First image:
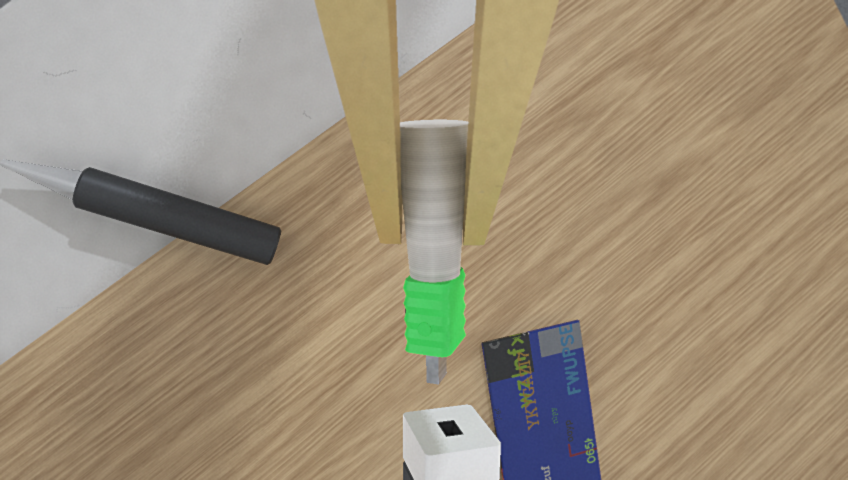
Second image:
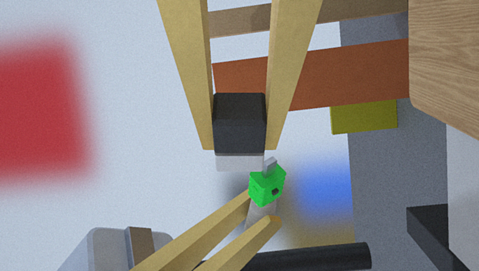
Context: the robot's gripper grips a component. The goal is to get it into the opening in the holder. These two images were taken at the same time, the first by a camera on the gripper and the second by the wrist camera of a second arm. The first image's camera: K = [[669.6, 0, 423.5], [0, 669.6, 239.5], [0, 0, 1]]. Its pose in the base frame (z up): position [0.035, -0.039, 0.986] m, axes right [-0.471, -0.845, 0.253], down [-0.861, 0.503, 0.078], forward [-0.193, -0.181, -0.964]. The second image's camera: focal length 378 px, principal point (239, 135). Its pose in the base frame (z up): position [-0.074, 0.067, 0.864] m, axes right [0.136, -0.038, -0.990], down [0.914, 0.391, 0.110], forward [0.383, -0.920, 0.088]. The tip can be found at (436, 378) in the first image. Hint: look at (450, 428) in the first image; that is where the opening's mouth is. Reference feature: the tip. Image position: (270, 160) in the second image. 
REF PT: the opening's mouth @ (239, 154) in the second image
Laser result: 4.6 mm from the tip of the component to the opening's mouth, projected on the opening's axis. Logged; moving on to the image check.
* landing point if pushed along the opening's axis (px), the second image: (271, 152)
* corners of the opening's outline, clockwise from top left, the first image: (437, 422), (453, 420), (463, 434), (446, 436)
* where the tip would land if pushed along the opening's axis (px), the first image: (436, 401)
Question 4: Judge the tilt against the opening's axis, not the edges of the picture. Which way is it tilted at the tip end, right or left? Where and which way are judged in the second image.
right
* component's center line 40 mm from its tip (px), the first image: (432, 170)
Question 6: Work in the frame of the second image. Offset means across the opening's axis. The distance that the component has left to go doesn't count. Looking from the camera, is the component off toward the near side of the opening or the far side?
Far side
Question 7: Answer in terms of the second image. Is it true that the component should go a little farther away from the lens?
No
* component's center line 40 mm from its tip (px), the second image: (260, 219)
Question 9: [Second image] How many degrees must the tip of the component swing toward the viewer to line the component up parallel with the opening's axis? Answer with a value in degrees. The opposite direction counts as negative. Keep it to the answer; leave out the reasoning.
3
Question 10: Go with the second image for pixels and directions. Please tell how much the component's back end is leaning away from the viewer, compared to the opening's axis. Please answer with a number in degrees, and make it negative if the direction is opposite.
-3
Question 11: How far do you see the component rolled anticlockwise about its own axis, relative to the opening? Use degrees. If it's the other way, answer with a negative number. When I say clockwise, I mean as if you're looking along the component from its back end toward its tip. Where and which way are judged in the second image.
-37
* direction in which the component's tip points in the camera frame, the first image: [0.02, 0.96, 0.27]
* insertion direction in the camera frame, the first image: [-0.01, 0.98, 0.22]
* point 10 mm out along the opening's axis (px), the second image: (239, 171)
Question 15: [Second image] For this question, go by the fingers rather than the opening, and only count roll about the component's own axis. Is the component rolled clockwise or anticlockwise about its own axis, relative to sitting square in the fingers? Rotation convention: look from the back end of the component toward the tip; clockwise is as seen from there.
clockwise
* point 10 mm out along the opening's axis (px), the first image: (451, 375)
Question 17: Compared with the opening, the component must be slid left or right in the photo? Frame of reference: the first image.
Right
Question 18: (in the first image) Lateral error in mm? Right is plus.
-2.6 mm
